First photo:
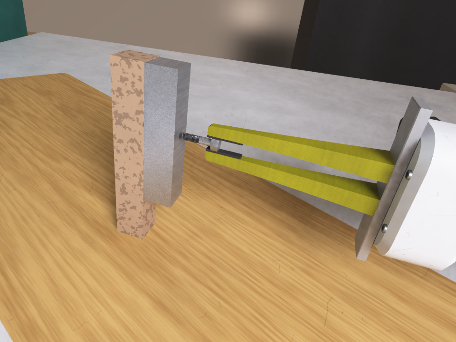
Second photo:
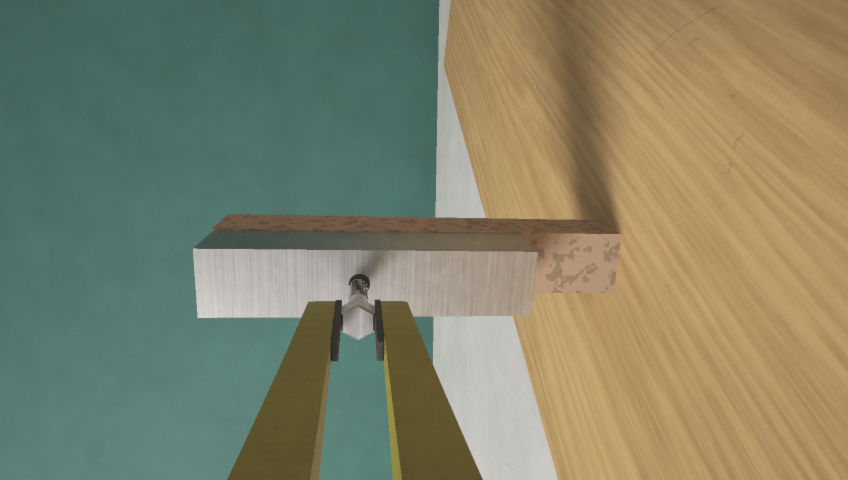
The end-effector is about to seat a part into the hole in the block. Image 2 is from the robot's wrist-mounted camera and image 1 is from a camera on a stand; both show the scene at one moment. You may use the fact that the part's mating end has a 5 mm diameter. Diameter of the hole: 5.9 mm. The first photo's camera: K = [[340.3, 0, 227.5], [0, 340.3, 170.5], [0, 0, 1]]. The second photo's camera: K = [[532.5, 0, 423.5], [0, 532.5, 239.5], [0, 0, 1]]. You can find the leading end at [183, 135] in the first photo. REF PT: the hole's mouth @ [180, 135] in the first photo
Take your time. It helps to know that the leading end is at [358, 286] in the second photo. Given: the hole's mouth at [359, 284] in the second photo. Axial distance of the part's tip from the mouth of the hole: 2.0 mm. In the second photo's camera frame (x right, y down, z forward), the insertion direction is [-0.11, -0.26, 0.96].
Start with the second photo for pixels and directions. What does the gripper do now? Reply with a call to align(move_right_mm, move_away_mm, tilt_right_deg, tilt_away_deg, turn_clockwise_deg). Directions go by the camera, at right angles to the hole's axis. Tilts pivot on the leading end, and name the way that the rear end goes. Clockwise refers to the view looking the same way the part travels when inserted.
align(0.4, -0.1, 0, 0, 0)
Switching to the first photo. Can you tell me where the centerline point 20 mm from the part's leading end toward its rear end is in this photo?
[213, 143]
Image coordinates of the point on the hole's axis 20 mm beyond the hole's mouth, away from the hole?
[210, 142]
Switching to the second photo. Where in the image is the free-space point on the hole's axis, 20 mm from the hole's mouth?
[359, 312]
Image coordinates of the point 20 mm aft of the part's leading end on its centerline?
[358, 316]
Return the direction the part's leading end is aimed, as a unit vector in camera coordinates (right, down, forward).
[-0.12, -0.26, 0.96]
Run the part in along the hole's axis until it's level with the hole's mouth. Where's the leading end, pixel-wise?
[358, 284]
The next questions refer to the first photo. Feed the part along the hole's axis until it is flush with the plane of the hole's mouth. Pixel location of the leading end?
[180, 135]
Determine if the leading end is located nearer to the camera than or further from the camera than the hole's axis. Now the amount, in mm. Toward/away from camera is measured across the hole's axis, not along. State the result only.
0 mm
